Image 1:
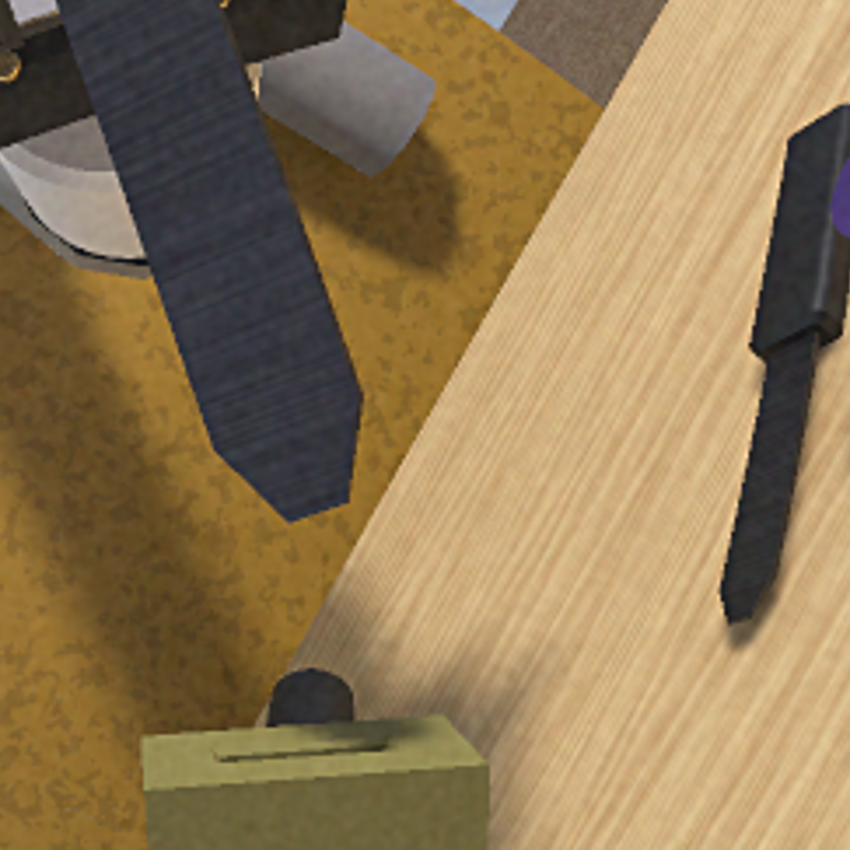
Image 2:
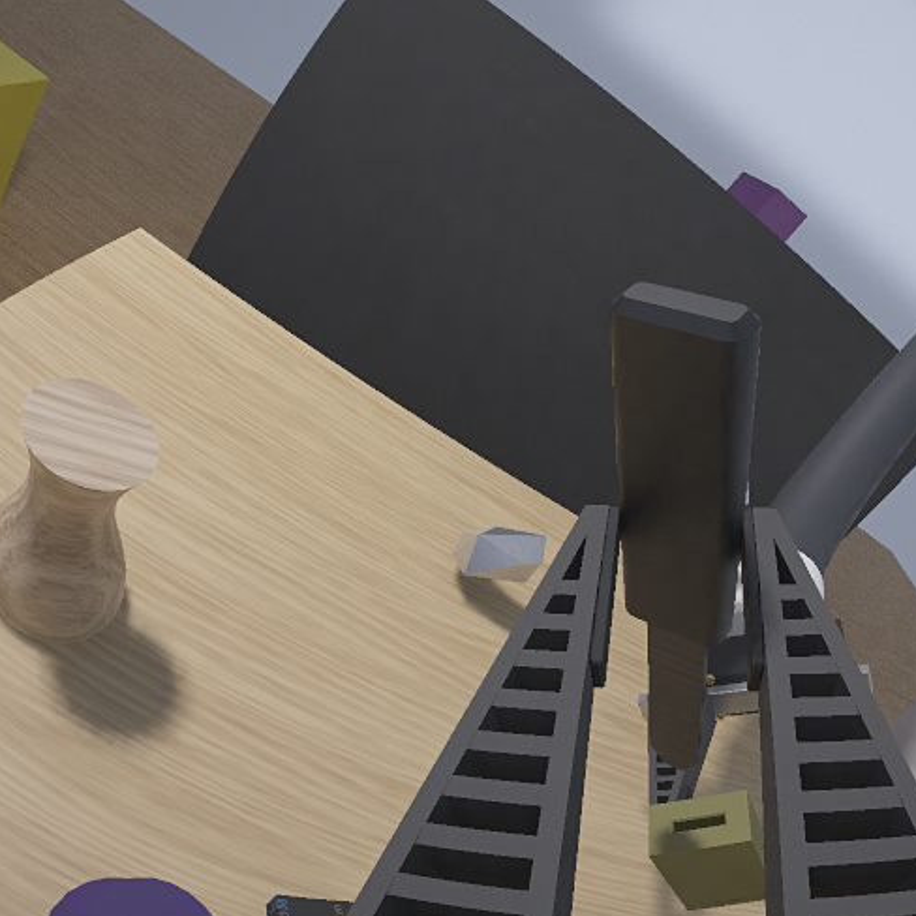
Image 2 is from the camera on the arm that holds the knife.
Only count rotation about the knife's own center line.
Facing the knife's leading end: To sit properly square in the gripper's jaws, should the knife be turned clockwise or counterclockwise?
Clockwise
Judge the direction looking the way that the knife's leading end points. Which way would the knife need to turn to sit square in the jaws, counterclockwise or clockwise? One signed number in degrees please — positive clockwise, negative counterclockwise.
-26
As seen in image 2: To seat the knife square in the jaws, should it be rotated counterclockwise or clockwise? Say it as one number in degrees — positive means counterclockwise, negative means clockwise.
26
